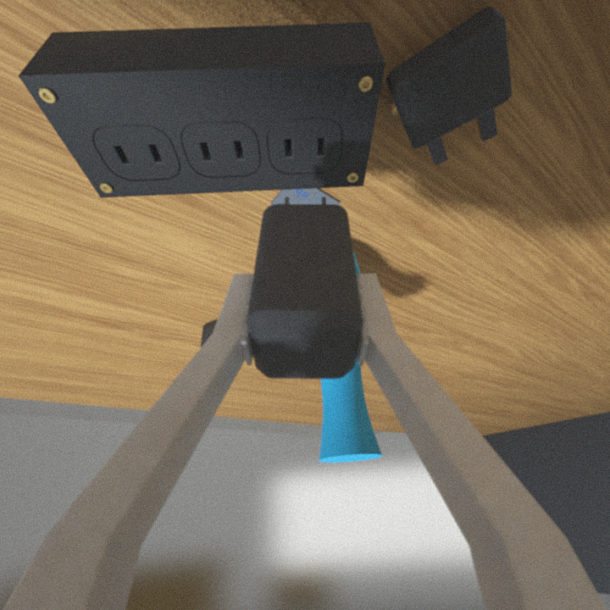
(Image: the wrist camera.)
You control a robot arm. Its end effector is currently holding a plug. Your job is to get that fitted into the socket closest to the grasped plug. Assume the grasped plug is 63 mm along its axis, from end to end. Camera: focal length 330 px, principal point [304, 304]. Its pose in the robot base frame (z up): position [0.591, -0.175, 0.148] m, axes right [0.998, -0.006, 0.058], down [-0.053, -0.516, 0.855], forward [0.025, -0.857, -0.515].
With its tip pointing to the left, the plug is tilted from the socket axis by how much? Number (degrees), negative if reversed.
-3
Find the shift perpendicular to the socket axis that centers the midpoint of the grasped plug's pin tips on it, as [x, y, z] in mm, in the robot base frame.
[1.4, 4.3, 0.0]
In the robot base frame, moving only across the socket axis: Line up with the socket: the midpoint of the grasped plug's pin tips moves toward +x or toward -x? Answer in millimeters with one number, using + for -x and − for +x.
-1.4
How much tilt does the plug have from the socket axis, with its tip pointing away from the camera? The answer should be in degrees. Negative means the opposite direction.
11
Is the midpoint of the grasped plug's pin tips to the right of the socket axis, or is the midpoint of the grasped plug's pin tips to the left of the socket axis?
Left
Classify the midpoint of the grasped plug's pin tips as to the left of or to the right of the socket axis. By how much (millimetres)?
Left, 1.7 mm
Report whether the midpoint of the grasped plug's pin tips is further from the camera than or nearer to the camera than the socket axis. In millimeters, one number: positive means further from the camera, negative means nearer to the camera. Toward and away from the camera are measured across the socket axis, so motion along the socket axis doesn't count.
4.2
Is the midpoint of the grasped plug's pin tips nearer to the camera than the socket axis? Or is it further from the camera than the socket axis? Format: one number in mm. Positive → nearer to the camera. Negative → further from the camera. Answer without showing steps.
-4.2
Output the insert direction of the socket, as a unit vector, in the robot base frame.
[0.00, 0.00, -1.00]
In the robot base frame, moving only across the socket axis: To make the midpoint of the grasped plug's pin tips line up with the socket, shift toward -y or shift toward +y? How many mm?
+y, 4.3 mm
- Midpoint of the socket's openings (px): [305, 148]
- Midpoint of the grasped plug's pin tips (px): [305, 204]
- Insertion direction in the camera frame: [-0.06, -0.86, 0.52]
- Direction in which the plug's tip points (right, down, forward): [0.00, -0.75, 0.66]
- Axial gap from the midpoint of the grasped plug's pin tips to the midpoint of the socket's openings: 26.2 mm
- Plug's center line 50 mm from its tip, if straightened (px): [315, 330]
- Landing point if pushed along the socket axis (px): [301, 158]
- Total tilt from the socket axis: 11 degrees
